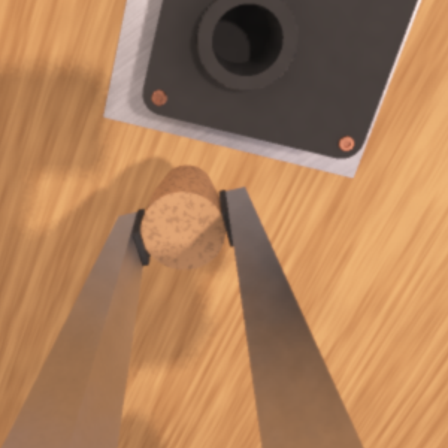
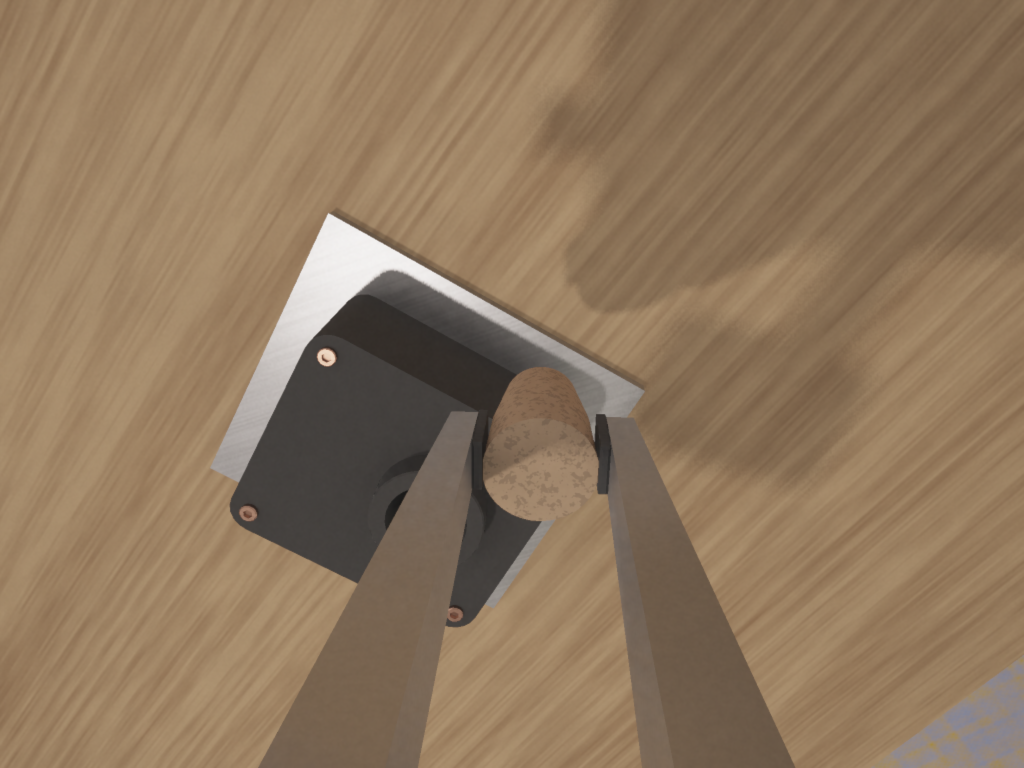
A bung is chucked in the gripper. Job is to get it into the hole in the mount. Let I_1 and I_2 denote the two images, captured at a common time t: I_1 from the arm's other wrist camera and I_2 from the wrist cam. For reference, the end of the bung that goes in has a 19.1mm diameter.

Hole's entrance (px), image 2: [425, 523]
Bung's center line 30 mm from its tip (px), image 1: [183, 231]
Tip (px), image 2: [540, 400]
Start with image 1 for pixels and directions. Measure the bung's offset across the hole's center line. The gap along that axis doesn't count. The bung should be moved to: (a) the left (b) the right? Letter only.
b
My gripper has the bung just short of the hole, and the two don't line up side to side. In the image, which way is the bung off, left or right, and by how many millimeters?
Left, 15.9 mm
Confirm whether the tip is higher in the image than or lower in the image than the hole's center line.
Lower
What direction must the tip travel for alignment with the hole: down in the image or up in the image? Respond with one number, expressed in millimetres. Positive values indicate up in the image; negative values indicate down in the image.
41.6
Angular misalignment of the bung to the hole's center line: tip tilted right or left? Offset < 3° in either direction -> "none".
none
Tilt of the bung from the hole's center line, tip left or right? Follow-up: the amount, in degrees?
Right, 1°
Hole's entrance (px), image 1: [247, 40]
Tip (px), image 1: [187, 189]
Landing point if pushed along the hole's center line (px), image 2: [541, 387]
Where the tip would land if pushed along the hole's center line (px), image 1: [187, 181]
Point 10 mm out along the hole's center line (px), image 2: [418, 548]
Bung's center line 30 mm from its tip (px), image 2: [540, 471]
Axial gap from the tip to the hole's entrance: 7.0 mm
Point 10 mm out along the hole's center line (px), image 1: [250, 44]
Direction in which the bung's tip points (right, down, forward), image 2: [0.04, -0.39, 0.92]
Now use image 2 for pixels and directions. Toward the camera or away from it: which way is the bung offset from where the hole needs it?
Toward
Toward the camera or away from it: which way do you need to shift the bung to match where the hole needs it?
Away
